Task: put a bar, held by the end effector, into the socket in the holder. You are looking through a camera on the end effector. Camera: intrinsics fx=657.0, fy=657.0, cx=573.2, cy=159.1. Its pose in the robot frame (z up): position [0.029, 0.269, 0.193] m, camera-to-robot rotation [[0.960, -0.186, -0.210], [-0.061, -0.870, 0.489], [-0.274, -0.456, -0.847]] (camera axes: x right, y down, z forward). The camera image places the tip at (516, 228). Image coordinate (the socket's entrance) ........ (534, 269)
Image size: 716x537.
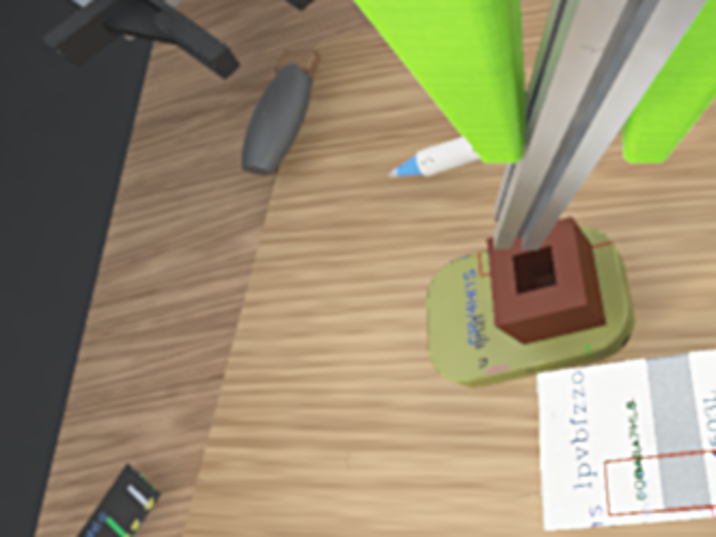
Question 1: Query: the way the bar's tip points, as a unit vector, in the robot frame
[-0.43, 0.19, -0.88]

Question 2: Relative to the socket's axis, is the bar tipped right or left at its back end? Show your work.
Tip at (516, 228)
50 mm back along its center line: (547, 157)
If it were straight, that would be at (410, 116)
The difference has a component of 127.4 px right
At about 5.79 px/mm, that's 127.4 / 5.79 = 22.0 mm
Its back end leans asin(22.0 / 50) = 26° that way, so its tip points left
=> Right

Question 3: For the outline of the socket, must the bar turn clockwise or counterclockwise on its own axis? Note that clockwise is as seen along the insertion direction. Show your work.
Across its tip, its midline runs from (494, 227) to (537, 229)
Matched to the socket, that would run from (494, 230) to (537, 225)
So it's rolled about 10° clockwise
=> Counterclockwise

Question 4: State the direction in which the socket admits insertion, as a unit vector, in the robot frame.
[0.00, 0.00, -1.00]

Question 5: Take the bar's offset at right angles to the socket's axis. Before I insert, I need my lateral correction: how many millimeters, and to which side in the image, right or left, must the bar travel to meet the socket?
5.1 mm, left

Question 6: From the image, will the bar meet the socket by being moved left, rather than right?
Yes

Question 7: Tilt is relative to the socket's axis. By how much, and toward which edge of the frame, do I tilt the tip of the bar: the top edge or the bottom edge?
9° toward the bottom edge

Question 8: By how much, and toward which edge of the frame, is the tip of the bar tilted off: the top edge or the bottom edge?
9° toward the top edge

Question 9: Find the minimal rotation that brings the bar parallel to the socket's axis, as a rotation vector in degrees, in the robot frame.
[-11, -26, 0]

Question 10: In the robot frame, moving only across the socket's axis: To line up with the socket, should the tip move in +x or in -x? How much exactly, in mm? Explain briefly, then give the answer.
Move right ≈ -5.1 mm, along [1.00, -0.06, 0.00]
Move down in the image ≈ 0.5 mm, along [-0.06, -1.00, 0.00]
x: -5.1 × 1.0 + 0.5 × -0.06 = -5.1 mm
=> -x, 5.1 mm

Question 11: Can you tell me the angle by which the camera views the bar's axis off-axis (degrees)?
14 deg

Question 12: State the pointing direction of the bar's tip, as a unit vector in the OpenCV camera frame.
[-0.18, 0.32, 0.93]

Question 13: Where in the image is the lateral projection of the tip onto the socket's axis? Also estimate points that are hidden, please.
(495, 232)

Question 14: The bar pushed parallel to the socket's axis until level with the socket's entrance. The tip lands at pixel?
(552, 266)
